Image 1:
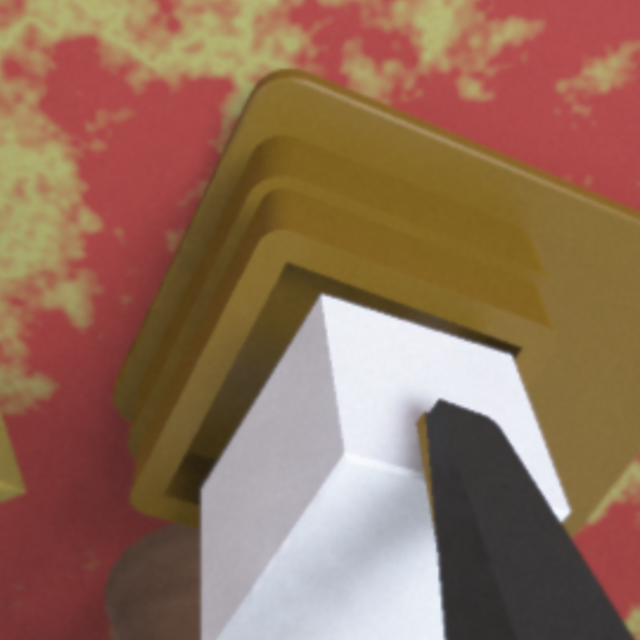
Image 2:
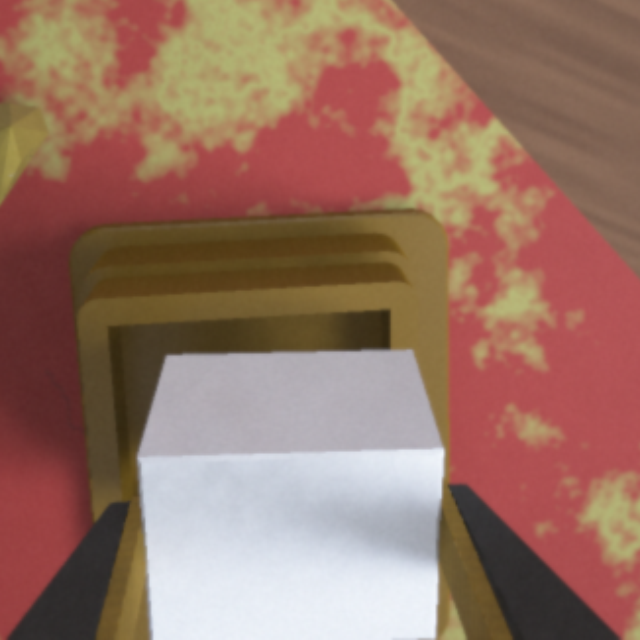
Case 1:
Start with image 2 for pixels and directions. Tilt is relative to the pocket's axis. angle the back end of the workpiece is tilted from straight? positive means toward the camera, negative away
-5°

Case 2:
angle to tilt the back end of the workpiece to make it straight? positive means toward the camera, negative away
+5°

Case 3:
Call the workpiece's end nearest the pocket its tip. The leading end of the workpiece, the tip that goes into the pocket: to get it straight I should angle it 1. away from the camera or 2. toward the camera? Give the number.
1

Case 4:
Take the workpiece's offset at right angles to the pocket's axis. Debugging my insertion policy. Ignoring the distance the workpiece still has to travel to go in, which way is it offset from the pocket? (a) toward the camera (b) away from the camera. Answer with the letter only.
a

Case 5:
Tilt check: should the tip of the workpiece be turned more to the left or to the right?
left

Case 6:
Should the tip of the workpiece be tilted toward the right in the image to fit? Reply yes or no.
no

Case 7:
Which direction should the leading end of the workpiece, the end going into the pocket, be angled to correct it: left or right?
left

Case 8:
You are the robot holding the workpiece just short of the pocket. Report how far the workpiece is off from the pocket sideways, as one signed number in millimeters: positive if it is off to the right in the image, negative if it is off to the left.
+5.8 mm

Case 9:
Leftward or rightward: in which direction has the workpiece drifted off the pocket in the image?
Rightward
